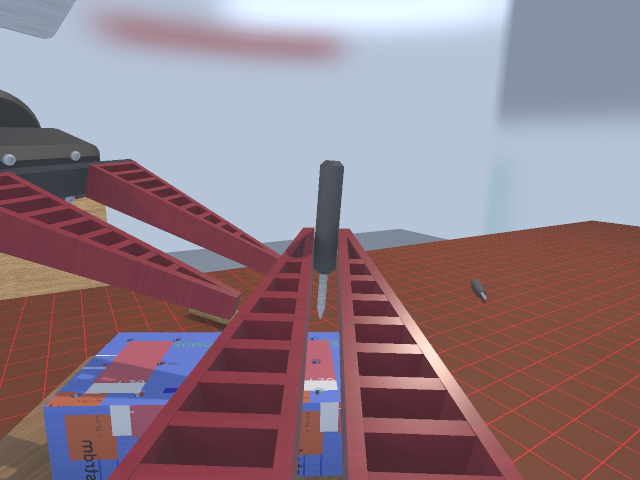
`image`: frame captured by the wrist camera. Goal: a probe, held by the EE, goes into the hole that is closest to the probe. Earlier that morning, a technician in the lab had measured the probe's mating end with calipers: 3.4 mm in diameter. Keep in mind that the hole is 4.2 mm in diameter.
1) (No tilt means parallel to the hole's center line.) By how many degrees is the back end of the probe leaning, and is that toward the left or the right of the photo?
3°, toward the right.

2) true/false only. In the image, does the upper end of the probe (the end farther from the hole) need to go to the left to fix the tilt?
true

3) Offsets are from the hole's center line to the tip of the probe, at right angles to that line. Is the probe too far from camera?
No

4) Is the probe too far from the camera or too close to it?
Too close to the camera, by 7.5 mm.

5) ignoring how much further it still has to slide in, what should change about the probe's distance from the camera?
make it farther
